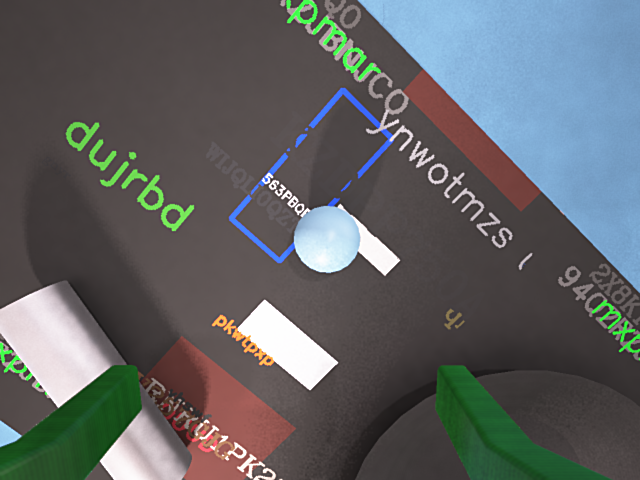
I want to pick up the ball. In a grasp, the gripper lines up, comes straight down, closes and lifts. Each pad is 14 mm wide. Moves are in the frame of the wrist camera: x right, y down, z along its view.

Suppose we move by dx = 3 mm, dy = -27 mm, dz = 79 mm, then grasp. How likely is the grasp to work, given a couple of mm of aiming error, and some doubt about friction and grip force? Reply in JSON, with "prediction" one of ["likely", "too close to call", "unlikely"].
{"prediction": "unlikely"}

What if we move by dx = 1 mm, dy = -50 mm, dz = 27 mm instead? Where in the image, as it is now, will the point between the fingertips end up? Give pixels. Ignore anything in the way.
(298, 213)

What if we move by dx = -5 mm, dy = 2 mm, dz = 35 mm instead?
(282, 351)

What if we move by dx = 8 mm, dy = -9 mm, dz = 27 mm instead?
(316, 326)

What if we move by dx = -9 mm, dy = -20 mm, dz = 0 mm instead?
(252, 314)
